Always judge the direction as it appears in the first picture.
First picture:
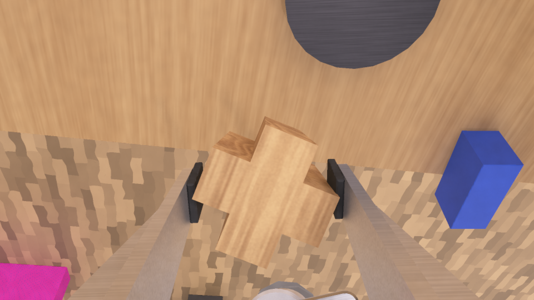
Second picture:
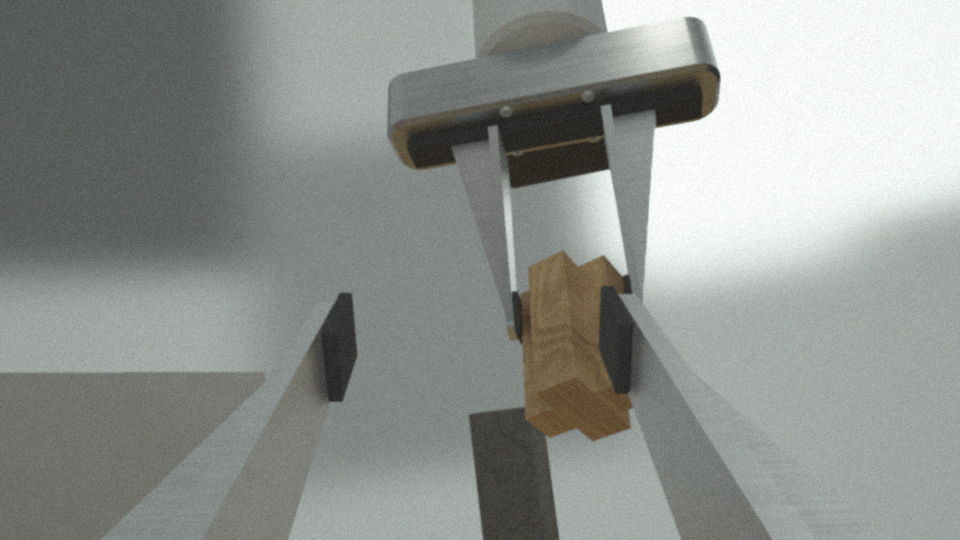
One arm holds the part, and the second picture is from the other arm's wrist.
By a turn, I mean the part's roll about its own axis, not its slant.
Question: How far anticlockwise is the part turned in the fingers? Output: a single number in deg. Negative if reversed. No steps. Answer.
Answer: -23
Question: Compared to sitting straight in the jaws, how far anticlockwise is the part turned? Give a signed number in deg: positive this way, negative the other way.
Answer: -23
